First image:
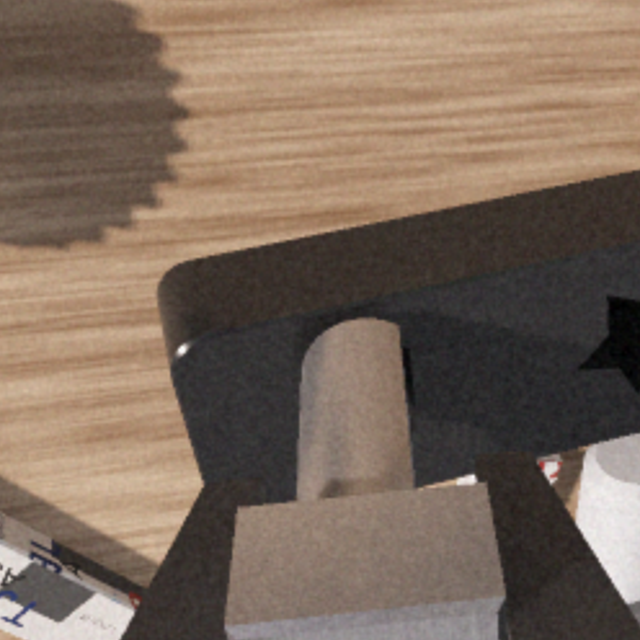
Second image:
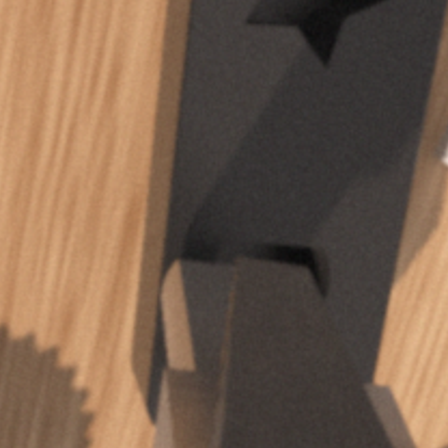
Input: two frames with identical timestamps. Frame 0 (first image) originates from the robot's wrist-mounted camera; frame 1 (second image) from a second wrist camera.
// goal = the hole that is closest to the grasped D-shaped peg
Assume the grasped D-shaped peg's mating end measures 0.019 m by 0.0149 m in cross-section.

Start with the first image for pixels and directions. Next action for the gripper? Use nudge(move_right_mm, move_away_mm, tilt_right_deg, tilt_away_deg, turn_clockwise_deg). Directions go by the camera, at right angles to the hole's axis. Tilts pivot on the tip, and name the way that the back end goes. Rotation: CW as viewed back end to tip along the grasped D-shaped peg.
nudge(-0.2, 9.3, 11, 7, 0)
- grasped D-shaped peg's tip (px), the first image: [367, 374]
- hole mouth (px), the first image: [375, 399]
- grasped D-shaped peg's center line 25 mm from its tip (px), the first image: [371, 483]
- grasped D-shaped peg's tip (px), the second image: [222, 295]
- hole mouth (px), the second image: [270, 280]
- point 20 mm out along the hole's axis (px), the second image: [305, 319]
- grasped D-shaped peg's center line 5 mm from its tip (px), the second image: [226, 311]
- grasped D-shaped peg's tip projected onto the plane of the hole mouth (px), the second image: [215, 286]
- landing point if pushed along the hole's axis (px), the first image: [358, 355]
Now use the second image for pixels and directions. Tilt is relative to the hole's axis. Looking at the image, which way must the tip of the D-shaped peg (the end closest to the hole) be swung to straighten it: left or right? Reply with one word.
left
